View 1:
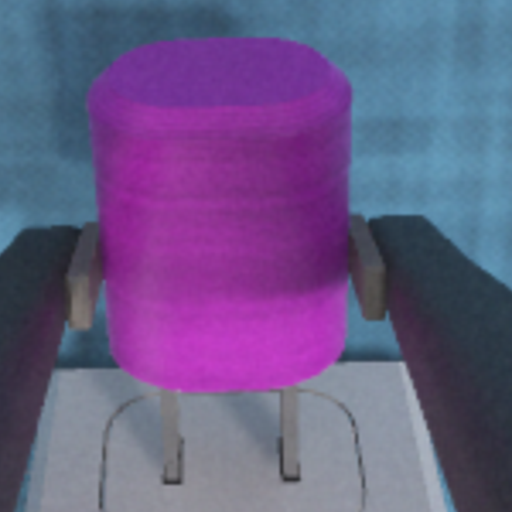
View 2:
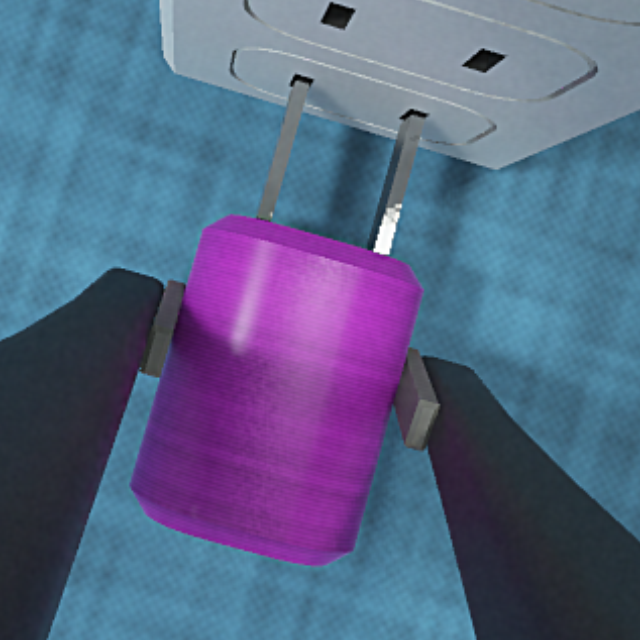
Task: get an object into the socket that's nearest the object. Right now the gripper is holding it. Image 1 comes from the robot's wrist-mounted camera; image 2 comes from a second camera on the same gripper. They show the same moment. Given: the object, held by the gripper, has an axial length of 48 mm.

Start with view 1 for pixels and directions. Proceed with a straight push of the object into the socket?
Yes. It's lined up and straight, so guide it straight in.
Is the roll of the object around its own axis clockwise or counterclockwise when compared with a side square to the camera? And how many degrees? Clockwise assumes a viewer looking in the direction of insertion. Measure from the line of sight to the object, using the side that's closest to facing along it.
0 degrees
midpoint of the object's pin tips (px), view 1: x=231, y=459
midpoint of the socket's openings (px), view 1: x=231, y=460
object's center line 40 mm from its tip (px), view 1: x=221, y=142
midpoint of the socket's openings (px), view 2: x=357, y=99
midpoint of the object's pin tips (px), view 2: x=357, y=101
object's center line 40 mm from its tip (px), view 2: x=255, y=464
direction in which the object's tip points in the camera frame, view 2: [0.27, -0.96, 0.08]
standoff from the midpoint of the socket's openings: 0.2 mm
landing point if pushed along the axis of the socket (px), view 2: x=357, y=99
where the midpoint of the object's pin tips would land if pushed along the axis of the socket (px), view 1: x=231, y=460
